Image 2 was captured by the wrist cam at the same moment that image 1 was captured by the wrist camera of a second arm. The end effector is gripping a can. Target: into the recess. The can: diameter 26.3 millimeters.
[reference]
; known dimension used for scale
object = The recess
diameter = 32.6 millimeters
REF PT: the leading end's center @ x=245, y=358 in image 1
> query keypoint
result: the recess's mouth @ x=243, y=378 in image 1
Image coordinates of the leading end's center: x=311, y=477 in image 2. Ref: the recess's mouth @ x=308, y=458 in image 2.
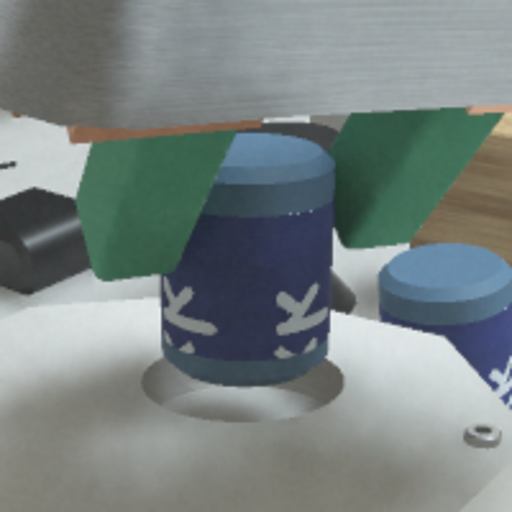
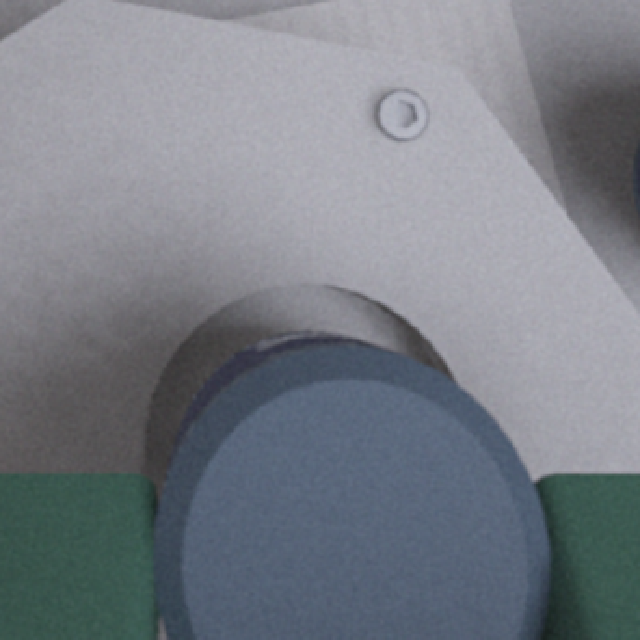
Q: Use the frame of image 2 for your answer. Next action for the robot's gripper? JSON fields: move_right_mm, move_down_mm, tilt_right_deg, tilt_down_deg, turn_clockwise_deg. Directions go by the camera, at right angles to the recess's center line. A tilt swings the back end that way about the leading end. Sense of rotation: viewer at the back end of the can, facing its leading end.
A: {"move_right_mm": 0.1, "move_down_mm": -1.2, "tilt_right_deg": 0, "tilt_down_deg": 0, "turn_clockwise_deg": 0}

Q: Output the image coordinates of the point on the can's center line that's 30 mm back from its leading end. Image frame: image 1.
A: x=247, y=173

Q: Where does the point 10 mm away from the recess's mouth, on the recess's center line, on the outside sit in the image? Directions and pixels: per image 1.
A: x=243, y=320

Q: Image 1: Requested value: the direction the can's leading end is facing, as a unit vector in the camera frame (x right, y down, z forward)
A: [-0.07, 0.90, 0.43]

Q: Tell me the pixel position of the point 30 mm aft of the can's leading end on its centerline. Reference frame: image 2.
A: x=348, y=549

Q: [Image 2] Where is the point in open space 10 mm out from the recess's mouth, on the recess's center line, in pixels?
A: x=318, y=474

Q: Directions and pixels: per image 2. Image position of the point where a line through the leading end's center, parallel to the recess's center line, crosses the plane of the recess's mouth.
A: x=308, y=471

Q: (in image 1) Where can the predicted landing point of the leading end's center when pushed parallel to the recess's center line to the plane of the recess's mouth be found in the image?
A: x=245, y=381

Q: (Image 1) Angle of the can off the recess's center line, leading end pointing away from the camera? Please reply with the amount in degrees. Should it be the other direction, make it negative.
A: 0
